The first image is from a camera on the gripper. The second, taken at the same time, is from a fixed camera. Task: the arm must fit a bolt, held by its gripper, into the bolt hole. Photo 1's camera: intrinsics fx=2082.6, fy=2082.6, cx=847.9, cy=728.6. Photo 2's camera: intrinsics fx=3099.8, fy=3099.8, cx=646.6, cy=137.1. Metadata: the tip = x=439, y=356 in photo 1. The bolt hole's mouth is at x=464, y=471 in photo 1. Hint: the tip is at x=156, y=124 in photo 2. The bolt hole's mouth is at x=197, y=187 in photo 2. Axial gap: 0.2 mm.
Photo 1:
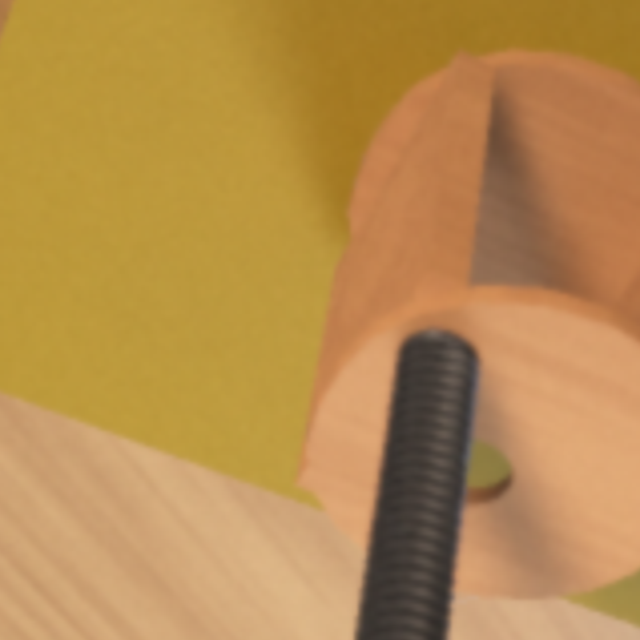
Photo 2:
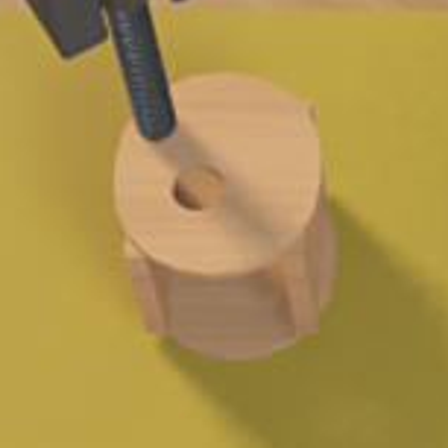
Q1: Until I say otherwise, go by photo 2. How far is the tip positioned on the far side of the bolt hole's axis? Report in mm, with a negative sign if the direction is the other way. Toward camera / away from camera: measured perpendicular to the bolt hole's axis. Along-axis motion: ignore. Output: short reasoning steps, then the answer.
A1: Photo 2: tip at x=156, y=124, bolt hole at x=197, y=187
Photo 1: tip at x=439, y=356, bolt hole at x=464, y=471
Let g be the gap along the axis, d the offset away from photo 2's camera, and s the offset to the right in photo 2
s ≈ -3.4 mm
In photo 2 it looks 10.0 mm out along the axis: 0.48 g + 0.87 d + 0.01 s = 10.0
In photo 1 it looks -7.8 mm out along the axis: 0.73 g - 0.68 d + 0.04 s = -7.8
Solving: g = 0.2 mm, d = 11.4 mm
Final answer: 11.4
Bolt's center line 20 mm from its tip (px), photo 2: x=138, y=52
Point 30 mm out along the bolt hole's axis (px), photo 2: x=171, y=80
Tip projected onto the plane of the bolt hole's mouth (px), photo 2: x=156, y=125
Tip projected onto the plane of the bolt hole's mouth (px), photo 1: x=439, y=355
